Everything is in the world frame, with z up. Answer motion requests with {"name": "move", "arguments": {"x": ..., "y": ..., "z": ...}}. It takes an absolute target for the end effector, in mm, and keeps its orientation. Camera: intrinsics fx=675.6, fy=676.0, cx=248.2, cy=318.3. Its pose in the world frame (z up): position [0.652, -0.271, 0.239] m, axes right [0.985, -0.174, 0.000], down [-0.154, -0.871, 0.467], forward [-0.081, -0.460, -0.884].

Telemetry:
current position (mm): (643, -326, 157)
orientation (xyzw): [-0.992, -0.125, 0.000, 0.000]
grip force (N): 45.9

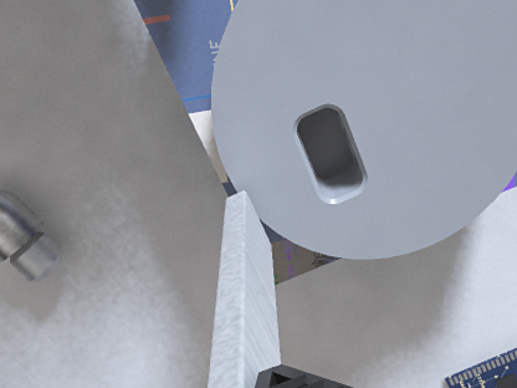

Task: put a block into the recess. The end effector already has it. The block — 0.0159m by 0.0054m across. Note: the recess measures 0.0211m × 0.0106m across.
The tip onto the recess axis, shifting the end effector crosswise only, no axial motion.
{"name": "move", "arguments": {"x": 665, "y": -314, "z": 157}}
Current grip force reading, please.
45.9 N
